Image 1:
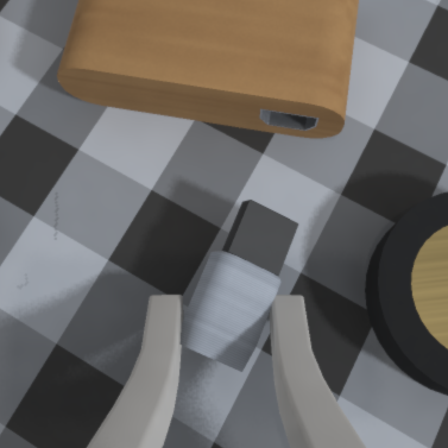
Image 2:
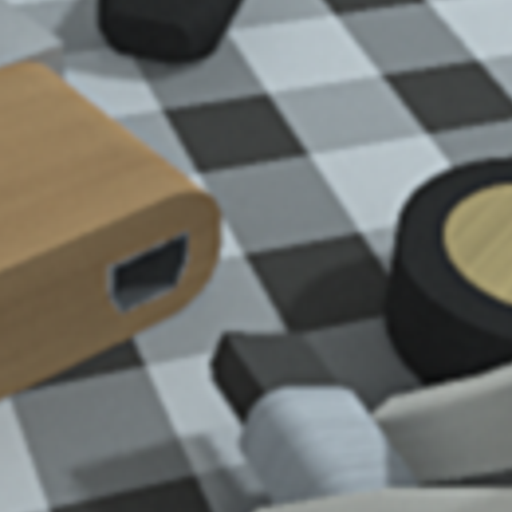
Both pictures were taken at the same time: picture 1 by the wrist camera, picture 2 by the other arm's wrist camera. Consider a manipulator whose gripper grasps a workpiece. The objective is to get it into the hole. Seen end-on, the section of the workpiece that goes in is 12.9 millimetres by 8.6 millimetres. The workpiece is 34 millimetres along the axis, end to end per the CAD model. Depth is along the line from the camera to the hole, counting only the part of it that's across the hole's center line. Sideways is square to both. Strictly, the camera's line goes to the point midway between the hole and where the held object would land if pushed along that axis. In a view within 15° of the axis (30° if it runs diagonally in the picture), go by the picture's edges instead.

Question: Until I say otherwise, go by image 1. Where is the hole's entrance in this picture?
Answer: (288,120)
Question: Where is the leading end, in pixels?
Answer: (268,212)
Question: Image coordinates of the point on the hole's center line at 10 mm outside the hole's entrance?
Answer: (282,158)
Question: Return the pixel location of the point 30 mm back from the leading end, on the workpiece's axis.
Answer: (217,337)
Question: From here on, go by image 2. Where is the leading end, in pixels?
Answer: (250,355)
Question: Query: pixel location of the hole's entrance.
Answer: (149,274)
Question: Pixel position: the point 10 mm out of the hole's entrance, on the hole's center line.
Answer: (191,311)
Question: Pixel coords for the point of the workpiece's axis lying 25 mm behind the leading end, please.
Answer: (339,483)
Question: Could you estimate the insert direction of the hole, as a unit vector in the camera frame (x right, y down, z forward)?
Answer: [-0.64, -0.53, 0.56]
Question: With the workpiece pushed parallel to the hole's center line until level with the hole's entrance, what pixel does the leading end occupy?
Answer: (140,262)
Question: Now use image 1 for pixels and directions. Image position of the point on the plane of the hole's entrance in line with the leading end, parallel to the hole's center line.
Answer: (282,115)
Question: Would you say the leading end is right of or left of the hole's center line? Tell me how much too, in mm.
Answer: Left, 1.5 mm
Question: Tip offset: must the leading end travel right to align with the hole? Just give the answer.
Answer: Yes
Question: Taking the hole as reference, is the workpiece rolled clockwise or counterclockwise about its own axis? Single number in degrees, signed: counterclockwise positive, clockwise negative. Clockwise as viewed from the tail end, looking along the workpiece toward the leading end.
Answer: -21
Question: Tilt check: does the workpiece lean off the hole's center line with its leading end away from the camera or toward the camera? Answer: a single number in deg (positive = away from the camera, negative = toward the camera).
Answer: -1
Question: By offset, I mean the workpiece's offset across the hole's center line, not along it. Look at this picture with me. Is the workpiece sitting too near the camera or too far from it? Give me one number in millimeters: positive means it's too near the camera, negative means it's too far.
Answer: +3.1 mm
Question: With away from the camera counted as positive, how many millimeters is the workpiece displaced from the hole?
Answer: -3.1 mm
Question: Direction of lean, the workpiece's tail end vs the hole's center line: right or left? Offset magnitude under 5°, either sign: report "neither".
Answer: Left
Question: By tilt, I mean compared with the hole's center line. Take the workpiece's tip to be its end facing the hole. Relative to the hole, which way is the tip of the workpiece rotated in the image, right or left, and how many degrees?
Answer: Right, 13 degrees
